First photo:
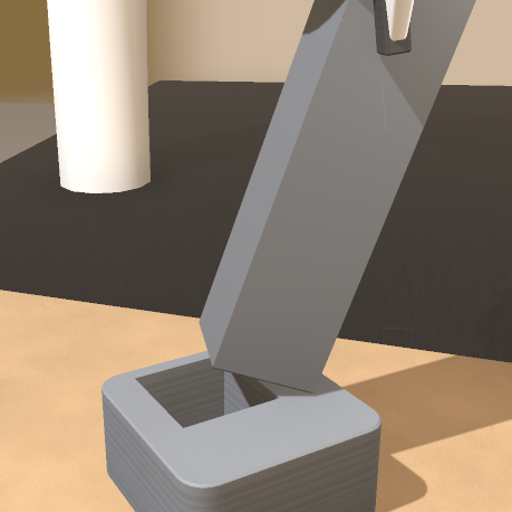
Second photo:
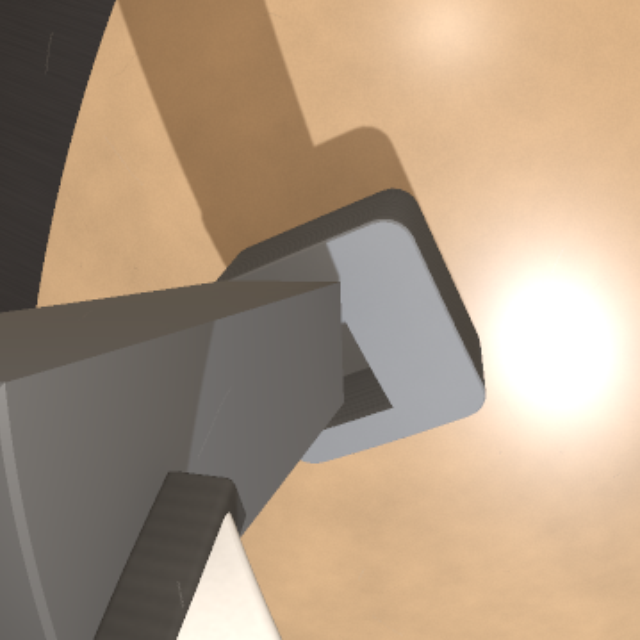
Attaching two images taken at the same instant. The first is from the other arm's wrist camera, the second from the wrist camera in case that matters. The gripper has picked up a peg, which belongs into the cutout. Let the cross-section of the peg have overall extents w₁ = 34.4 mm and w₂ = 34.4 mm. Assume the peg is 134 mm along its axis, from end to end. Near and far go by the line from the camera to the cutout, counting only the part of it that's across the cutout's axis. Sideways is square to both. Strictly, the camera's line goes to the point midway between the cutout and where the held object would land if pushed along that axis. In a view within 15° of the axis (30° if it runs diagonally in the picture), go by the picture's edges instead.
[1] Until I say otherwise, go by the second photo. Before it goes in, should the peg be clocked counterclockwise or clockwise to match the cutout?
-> counterclockwise
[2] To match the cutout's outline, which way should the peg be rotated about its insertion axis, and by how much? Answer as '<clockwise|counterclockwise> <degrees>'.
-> counterclockwise 22
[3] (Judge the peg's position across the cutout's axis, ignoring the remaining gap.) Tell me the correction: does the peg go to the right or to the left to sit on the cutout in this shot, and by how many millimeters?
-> To the right, 13.5 millimeters
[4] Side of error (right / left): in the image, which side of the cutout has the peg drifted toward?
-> Left
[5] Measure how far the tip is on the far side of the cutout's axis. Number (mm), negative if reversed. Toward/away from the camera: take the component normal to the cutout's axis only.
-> -12.5
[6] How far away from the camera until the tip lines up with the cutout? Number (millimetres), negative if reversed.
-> 12.5
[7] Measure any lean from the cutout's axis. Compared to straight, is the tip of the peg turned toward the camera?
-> No
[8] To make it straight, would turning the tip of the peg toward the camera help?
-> Yes
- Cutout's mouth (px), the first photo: (205,387)
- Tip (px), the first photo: (252,357)
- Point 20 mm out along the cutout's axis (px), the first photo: (204,332)
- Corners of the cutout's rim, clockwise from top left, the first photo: (134,378), (224,353), (279,398), (183,428)
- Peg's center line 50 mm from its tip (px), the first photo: (305,219)
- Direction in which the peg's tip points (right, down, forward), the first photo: [-0.31, 0.91, 0.27]
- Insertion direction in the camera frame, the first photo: [0.03, 0.94, 0.34]
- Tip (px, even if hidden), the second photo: (283,341)
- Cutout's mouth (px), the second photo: (317,380)
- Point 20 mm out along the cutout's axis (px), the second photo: (304,418)
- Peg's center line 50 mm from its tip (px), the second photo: (216,377)
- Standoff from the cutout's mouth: 6.2 mm
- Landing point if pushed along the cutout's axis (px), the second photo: (288,331)
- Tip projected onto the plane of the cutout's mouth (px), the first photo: (252,374)
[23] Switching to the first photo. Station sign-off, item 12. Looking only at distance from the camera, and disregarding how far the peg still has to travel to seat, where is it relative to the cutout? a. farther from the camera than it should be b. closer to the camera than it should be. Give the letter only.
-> a
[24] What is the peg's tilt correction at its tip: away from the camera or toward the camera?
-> The tip needs 5° away from the camera.
